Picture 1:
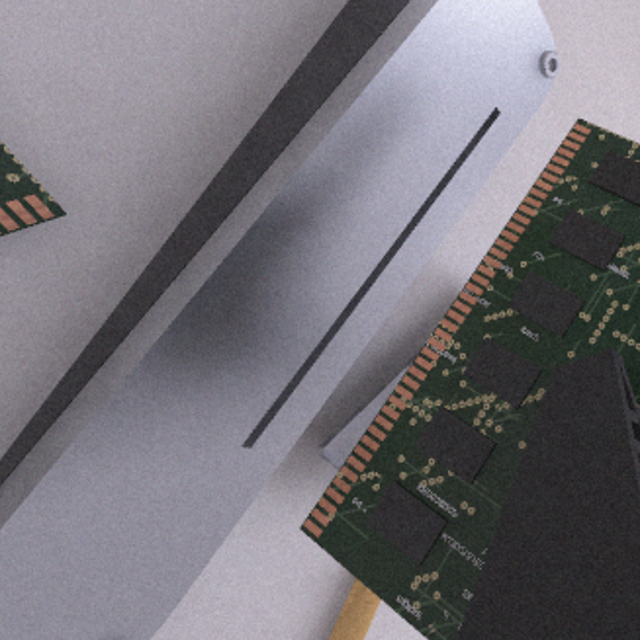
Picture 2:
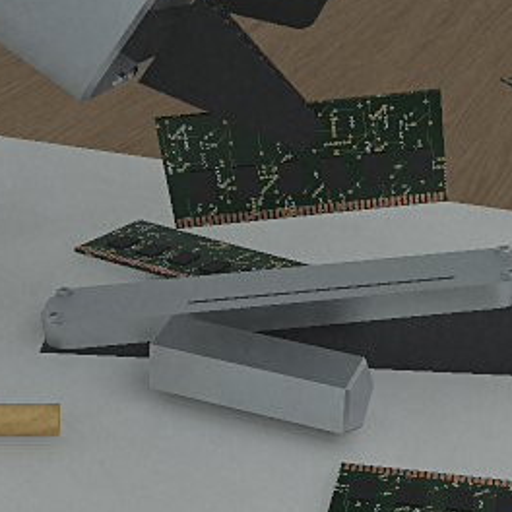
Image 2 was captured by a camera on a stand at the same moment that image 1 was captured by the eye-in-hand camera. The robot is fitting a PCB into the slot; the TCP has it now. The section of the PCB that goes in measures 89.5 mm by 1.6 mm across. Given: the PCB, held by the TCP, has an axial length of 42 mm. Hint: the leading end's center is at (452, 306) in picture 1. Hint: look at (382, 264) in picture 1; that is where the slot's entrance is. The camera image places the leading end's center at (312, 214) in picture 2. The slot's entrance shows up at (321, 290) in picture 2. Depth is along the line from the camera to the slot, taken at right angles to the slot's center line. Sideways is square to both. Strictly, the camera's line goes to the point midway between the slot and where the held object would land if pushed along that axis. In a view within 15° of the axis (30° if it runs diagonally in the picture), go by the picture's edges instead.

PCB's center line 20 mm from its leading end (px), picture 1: (540, 358)
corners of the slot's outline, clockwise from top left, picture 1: (491, 112), (496, 118), (256, 440), (246, 438)
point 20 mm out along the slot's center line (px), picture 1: (437, 297)
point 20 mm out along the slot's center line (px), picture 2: (314, 234)
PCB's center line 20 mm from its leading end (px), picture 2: (305, 162)
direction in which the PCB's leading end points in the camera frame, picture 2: [0.06, 0.77, 0.63]
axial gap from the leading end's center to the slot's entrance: 26.4 mm
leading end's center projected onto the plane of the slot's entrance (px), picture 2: (321, 288)
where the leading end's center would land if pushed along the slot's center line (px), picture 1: (376, 261)

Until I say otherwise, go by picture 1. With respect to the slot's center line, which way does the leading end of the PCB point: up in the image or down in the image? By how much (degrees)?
0 degrees

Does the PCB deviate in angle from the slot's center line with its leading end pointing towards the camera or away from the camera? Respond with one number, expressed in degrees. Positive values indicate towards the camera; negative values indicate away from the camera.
+15

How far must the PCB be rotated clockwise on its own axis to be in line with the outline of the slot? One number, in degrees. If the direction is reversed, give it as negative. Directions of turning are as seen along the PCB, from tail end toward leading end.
+1

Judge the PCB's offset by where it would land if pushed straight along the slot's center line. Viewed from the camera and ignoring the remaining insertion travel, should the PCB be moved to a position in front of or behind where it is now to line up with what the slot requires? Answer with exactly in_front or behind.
behind

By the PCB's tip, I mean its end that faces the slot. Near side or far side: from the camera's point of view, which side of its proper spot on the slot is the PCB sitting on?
Near side
